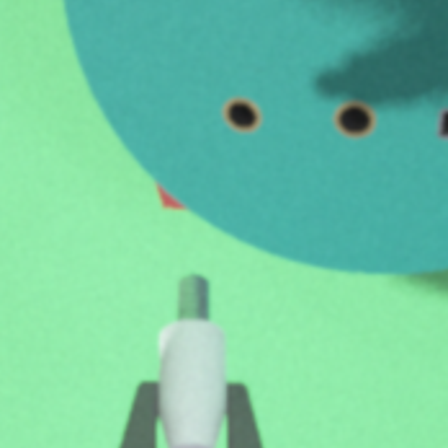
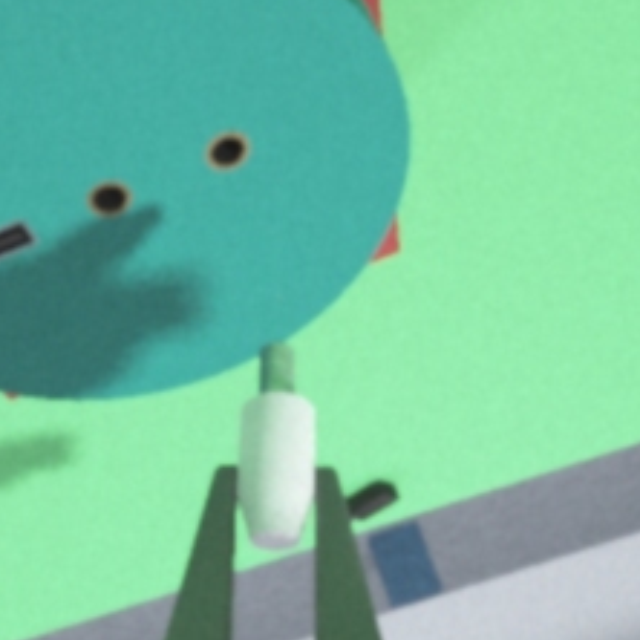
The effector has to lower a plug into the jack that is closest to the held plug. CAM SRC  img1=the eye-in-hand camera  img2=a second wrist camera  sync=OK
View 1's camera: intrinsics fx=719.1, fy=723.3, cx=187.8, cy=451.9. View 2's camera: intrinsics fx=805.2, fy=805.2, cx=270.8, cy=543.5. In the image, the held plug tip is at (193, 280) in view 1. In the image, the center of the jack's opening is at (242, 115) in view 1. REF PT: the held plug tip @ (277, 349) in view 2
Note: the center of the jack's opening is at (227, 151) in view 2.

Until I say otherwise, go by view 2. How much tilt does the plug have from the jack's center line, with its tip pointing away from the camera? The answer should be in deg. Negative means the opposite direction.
5

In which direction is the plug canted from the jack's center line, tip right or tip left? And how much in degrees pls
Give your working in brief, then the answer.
Tip at (277, 349)
30 mm back along its center line: (275, 534)
If it were straight, that would be at (339, 528)
The difference has a component of 62.0 px left
At about 7.41 px/mm, that's 62.0 / 7.41 = 8.4 mm
Its rear end leans asin(8.4 / 30) = 16° that way, so its tip points right
Answer: 16° right
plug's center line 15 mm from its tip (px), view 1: (192, 359)
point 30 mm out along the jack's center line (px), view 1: (194, 234)
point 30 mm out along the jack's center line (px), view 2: (278, 294)
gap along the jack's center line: 39.4 mm
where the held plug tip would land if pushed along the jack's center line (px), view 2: (211, 155)
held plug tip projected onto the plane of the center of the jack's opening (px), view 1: (256, 118)

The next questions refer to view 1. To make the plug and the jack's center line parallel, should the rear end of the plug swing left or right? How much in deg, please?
17° left

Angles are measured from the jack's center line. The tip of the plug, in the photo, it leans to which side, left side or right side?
left
